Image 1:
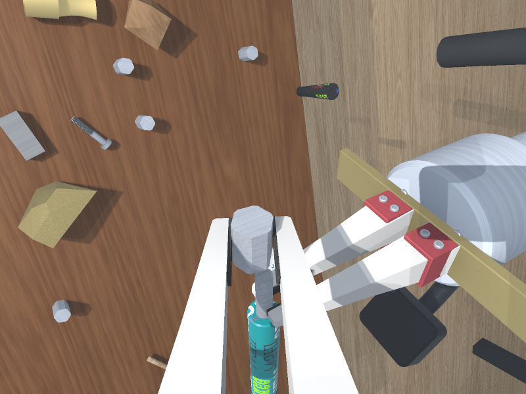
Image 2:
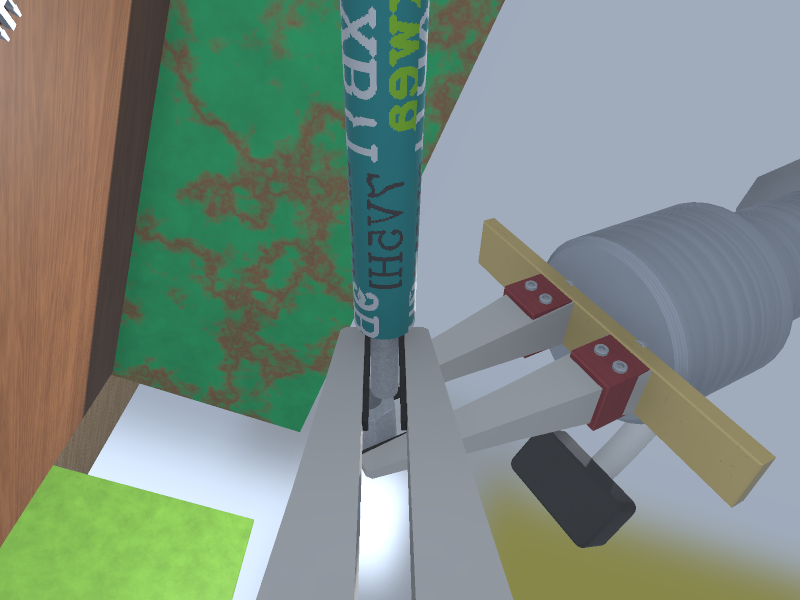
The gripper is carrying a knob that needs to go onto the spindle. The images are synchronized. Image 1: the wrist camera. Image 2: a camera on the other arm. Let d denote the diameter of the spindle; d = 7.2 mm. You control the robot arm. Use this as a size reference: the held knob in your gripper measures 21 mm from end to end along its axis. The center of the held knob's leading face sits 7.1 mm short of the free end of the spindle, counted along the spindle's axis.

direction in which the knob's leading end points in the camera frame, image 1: [-0.01, 0.73, 0.69]
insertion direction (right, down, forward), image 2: [0.02, -0.76, -0.65]
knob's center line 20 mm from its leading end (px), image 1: (252, 222)
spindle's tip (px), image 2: (384, 388)
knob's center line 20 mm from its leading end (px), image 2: (372, 441)
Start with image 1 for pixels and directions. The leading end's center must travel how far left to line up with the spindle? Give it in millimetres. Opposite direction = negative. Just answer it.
-4.3
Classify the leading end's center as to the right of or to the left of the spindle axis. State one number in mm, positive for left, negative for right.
4.3
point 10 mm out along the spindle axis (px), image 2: (384, 412)
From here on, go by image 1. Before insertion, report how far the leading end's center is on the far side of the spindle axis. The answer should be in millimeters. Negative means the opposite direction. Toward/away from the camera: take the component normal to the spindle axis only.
2.7
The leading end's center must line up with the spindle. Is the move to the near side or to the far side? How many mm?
near side, 2.7 mm
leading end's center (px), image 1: (252, 258)
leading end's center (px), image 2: (368, 398)
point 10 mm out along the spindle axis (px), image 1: (263, 258)
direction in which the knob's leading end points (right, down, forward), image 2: [-0.03, -0.75, -0.66]
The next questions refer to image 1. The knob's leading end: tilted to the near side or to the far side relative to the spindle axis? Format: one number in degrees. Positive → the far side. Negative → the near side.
3
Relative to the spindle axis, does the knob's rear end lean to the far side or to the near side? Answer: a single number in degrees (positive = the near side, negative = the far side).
3
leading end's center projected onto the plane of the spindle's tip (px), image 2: (368, 381)
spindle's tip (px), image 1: (264, 275)
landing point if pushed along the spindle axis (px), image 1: (252, 269)
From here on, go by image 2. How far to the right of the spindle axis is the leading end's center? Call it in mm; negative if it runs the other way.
-4.4
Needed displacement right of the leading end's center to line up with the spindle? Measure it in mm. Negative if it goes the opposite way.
4.4
